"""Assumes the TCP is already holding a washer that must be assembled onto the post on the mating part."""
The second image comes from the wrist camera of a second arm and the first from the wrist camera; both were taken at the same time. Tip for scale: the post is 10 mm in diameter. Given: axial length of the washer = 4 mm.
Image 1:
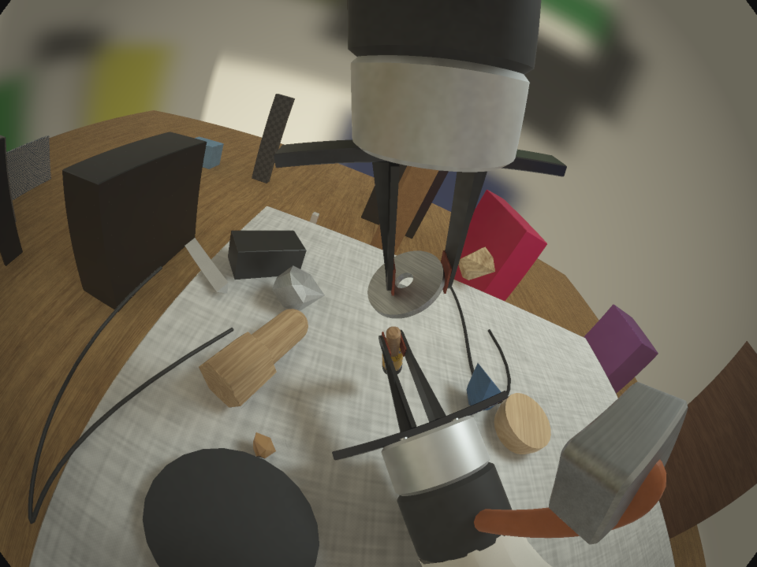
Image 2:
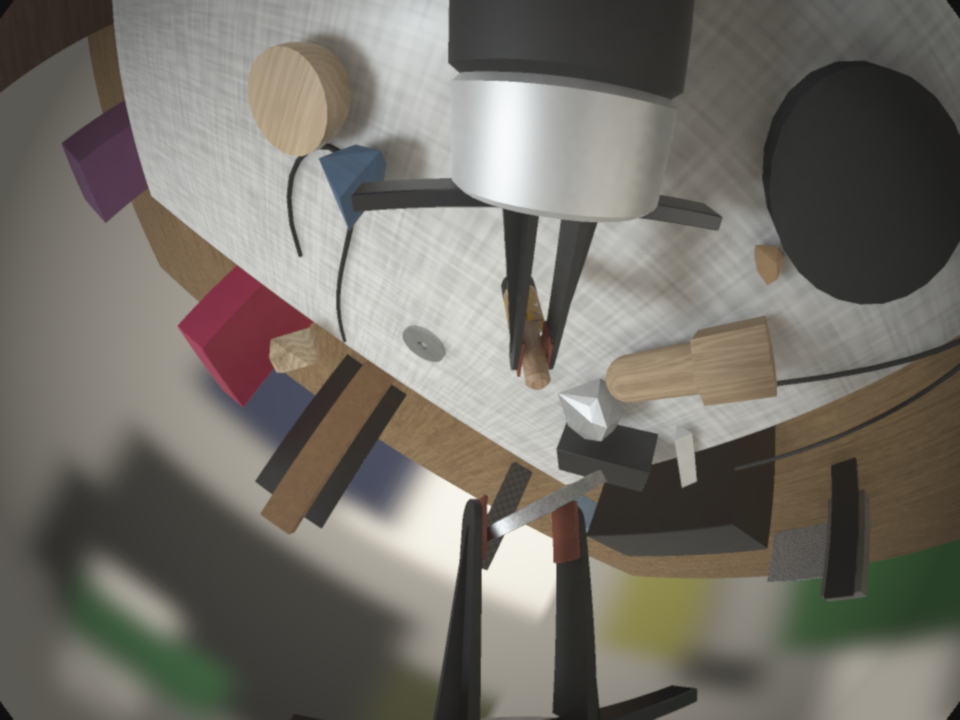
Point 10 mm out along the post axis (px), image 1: (393, 323)
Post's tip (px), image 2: (538, 384)
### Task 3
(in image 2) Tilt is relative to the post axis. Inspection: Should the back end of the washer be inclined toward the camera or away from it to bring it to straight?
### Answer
The back end should be inclined 17° toward the camera.
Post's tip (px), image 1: (393, 331)
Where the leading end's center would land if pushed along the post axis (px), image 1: (403, 328)
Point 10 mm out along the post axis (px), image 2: (542, 406)
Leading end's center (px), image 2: (538, 504)
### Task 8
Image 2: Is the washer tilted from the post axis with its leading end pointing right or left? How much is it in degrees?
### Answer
Left, 18°
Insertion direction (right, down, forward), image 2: [-0.05, -0.74, 0.67]
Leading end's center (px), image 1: (406, 284)
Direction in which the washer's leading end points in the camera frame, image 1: [0.43, 0.62, 0.65]
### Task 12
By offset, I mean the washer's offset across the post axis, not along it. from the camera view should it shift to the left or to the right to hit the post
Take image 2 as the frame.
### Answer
to the right
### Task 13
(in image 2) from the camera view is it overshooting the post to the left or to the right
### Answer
to the left
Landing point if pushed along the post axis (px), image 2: (520, 385)
